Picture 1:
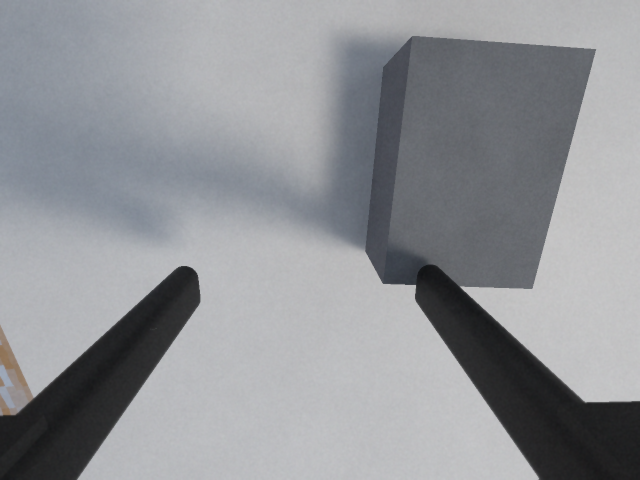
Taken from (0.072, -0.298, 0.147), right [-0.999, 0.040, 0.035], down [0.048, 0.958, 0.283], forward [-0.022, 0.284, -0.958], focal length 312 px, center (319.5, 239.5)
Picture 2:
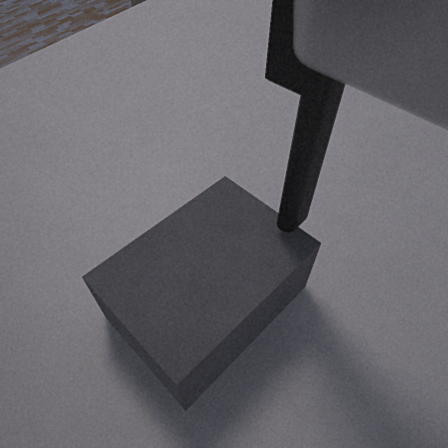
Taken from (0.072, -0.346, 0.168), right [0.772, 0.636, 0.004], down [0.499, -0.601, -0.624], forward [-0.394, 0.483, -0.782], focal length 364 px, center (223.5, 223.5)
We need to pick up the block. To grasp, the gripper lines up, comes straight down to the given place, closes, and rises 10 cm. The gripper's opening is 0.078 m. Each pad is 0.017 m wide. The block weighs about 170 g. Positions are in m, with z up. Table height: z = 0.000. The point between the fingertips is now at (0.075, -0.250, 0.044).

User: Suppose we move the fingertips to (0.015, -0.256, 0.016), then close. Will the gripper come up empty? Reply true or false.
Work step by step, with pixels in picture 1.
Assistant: Open fingertips: (354, 240) and (528, 239)
Their height above the table: 0.016 m
Way in: clear.
The fingers overlap it by 0.023 m from their tips.
Width at the pads: 0.058 m
Once gripped, the pads press on it head-on.
Weight: about 170 g
Center of mass: (454, 173), 0.030 m horizontally from the middle of where it's gripped
The pads can hold that.
Answer: false

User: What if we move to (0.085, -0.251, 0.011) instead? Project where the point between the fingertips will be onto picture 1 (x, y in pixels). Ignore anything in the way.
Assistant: (287, 254)

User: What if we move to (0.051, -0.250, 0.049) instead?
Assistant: (378, 290)

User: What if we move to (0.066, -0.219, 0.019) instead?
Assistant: (330, 323)
